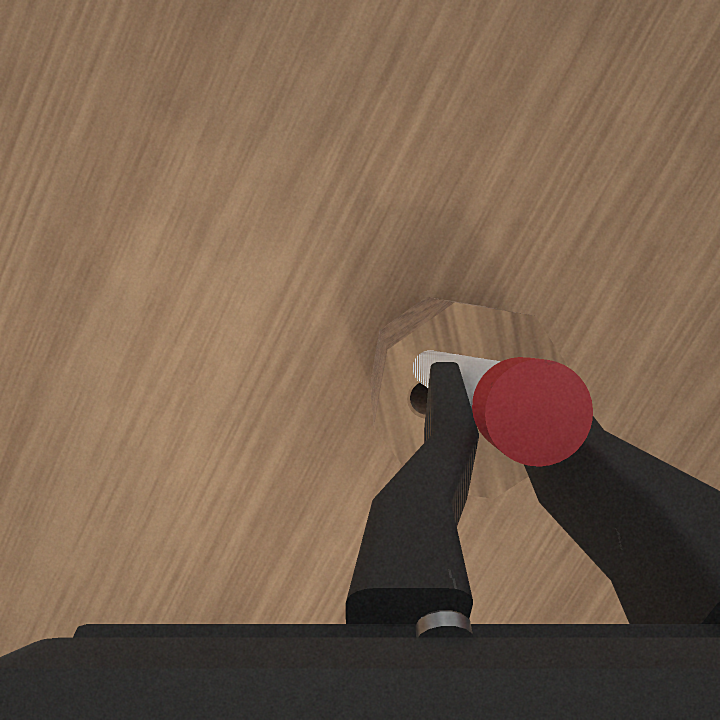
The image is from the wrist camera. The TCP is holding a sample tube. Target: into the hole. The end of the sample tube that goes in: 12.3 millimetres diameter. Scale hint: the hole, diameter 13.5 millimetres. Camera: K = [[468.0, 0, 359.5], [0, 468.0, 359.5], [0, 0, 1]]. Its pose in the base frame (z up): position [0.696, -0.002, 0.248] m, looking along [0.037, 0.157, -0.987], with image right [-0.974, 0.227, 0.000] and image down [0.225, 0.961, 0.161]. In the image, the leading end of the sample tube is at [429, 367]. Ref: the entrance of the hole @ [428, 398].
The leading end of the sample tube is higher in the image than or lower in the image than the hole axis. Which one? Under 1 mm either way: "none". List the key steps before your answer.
Leading end at [429, 367], hole at [428, 398]
Gap along the axis ≈ 12.3 mm
Pushed straight in, it lands at [424, 362]
Its miss has a component of 36.6 px up in the image
Scale that way ≈ 2.58 px/mm
Offset = 36.6 / 2.58 = 14.2 mm
So: Higher

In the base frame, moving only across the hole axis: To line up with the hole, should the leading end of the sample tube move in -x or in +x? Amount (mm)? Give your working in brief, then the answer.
Move right ≈ 1.5 mm, along [-0.97, 0.23, 0.00]
Move down in the image ≈ 14.2 mm, along [0.23, 0.97, 0.00]
x: 1.5 × -0.97 + 14.2 × 0.23 = 1.8 mm
So: +x, 1.8 mm

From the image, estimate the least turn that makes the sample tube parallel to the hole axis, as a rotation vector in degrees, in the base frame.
[-7, 1, 0]

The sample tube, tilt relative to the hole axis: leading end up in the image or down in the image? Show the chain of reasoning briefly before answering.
Leading end at [429, 367]
50 mm back along its center line: [460, 380]
If it were straight, that would be at [459, 403]
The difference has a component of 23.3 px up in the image
At about 3.98 px/mm, that's 23.3 / 3.98 = 5.9 mm
Its back end leans asin(5.9 / 50) = 7° that way, so its leading end points down in the image
So: Down

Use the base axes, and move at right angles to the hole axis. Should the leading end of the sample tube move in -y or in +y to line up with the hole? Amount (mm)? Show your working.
Move right ≈ 1.5 mm, along [-0.97, 0.23, 0.00]
Move down in the image ≈ 14.2 mm, along [0.23, 0.97, 0.00]
y: 1.5 × 0.23 + 14.2 × 0.97 = 14.1 mm
So: +y, 14.1 mm

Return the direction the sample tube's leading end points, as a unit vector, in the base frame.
[0.03, 0.11, -0.99]

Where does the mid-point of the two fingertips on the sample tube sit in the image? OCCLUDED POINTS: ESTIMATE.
[485, 399]

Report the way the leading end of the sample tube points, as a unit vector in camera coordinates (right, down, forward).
[0.00, -0.04, 1.00]

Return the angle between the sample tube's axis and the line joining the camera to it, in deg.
9 deg

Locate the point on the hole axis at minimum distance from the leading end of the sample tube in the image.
[432, 406]
